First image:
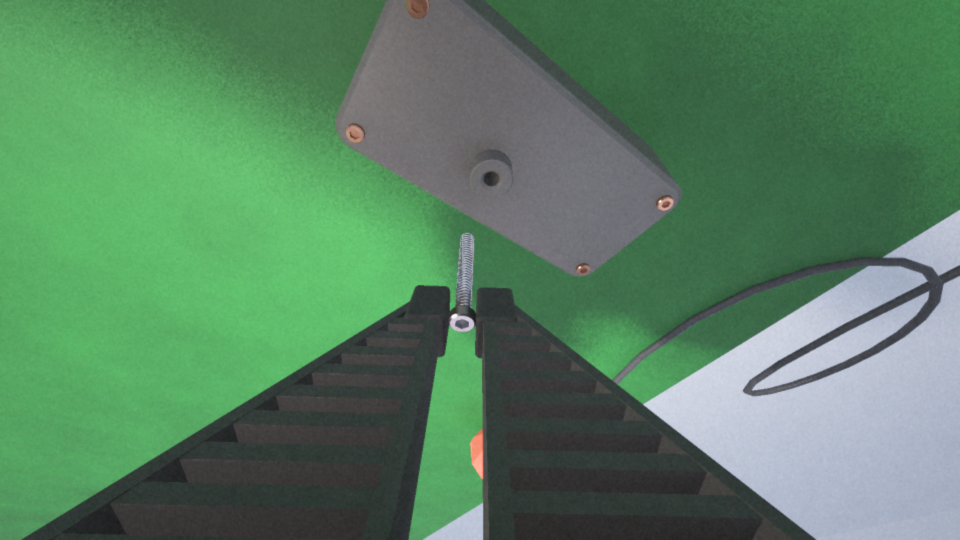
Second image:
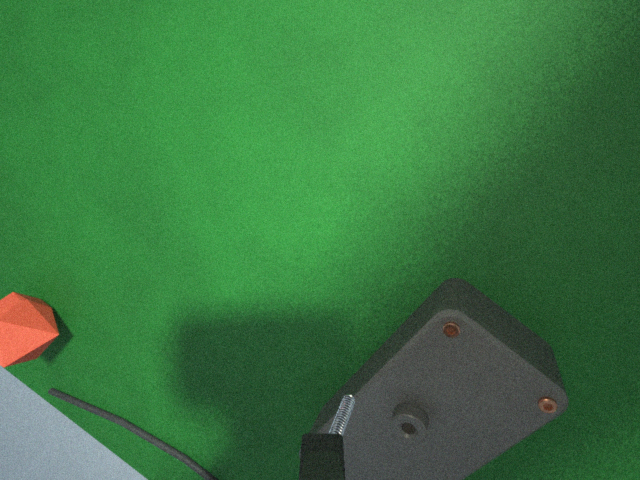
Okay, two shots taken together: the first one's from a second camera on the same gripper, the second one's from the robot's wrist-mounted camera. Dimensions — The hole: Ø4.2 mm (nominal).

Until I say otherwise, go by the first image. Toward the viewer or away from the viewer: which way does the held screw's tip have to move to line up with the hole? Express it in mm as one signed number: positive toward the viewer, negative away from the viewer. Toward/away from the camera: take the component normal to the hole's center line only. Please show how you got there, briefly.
The first image: leading end at (467, 237), hole at (491, 180)
The second image: leading end at (349, 399), hole at (407, 430)
Let g be the gap along the axis, d the offset away from the first image's camera, and s the offset to the right in the first image
s ≈ -6.6 mm
In the first image it looks 15.6 mm out along the axis: 0.5 g + 0.86 d + 0.06 s = 15.6
In the second image it looks -2.9 mm out along the axis: 0.69 g + 0.09 d + 0.71 s = -2.9
Solving: g = 0.2 mm, d = 18.5 mm
=> 18.5
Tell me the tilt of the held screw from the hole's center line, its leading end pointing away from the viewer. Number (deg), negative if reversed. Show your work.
If it were straight, the held screw would be seen about 39° from end-on
It's seen about 36° from end-on
Its back end leans 39 - 36 = 3° toward the viewer, so its leading end points away from the viewer
=> 3
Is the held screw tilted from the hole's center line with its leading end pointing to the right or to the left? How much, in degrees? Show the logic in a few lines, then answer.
Leading end at (467, 237)
30 mm back along its center line: (462, 315)
If it were straight, that would be at (464, 318)
The difference has a component of 2.1 px to the left
At about 4.32 px/mm, that's 2.1 / 4.32 = 0.5 mm
Its back end leans asin(0.5 / 30) = 1° that way, so its leading end points to the right
=> 1 degree right
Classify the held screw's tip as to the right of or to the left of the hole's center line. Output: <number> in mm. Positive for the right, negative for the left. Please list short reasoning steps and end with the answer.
Leading end at (467, 237), hole at (491, 180)
Gap along the axis ≈ 0.2 mm
Pushed straight in, it lands at (467, 237)
Its miss has a component of 24.3 px to the left
Scale that way ≈ 3.67 px/mm
Offset = 24.3 / 3.67 = 6.6 mm
=> -6.6
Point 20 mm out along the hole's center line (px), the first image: (494, 228)
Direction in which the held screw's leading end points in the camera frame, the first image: [0.01, -0.67, 0.74]
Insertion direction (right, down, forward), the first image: [-0.01, -0.70, 0.71]
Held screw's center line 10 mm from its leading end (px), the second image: (340, 421)
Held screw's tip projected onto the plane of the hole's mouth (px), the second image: (349, 398)
